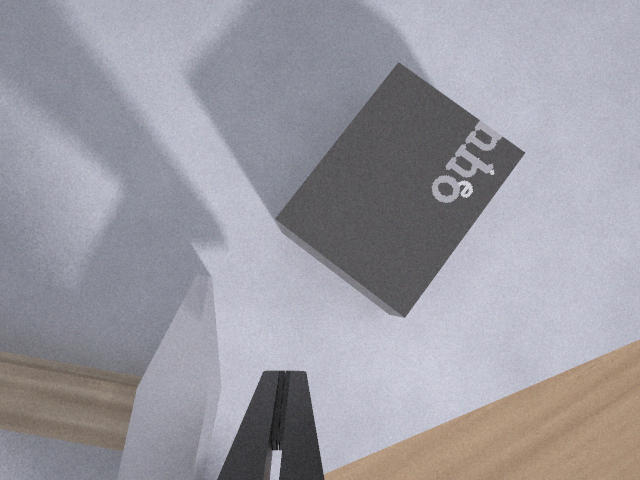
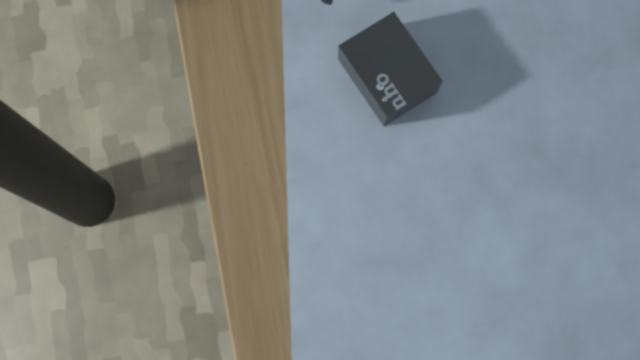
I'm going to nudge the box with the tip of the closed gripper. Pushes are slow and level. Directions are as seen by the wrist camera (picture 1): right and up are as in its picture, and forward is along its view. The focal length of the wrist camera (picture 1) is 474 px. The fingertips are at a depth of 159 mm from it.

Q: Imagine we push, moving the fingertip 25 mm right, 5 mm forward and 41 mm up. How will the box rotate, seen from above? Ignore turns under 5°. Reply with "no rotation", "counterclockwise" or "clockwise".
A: no rotation

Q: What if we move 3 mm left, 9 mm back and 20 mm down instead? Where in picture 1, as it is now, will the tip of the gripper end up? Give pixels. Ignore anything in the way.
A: (273, 446)

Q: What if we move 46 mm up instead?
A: (285, 237)

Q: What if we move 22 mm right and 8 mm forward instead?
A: (348, 368)
